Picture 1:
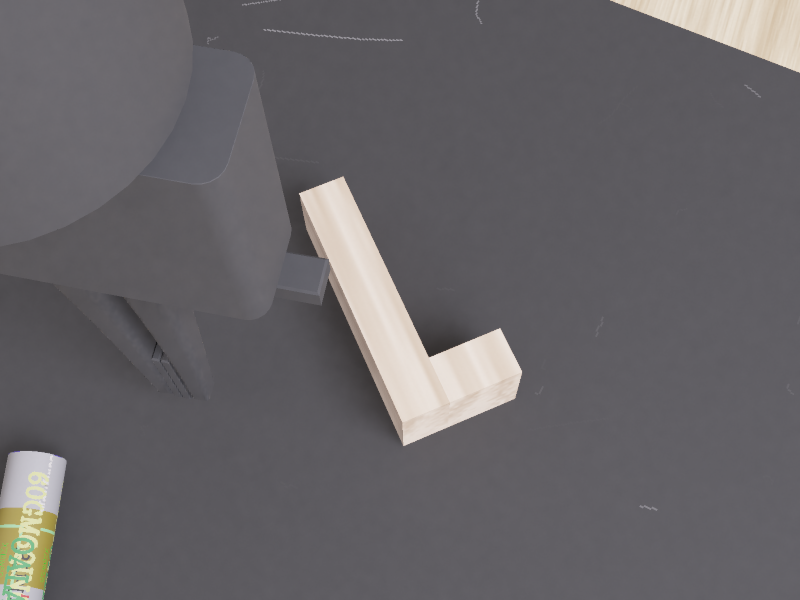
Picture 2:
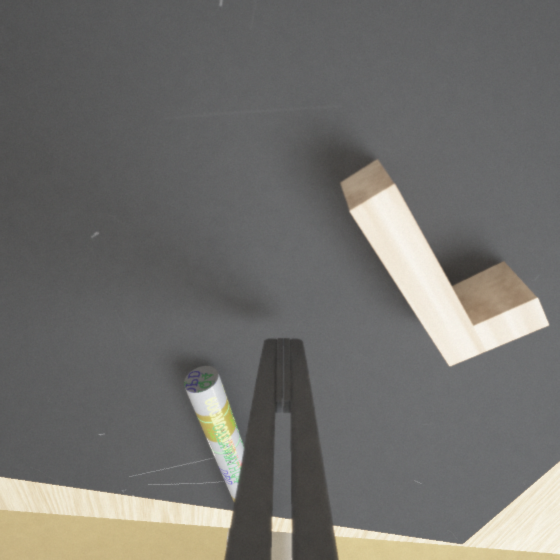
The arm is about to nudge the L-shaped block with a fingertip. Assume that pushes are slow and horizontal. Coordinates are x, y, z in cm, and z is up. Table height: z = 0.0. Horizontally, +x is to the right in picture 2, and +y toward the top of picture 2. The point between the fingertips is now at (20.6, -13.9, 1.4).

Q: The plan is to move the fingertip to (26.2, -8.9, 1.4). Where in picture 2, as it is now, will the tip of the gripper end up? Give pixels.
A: (453, 231)

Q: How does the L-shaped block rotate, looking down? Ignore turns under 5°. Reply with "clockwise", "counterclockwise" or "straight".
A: clockwise

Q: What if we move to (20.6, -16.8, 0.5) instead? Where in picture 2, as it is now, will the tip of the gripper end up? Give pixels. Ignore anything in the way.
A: (283, 376)
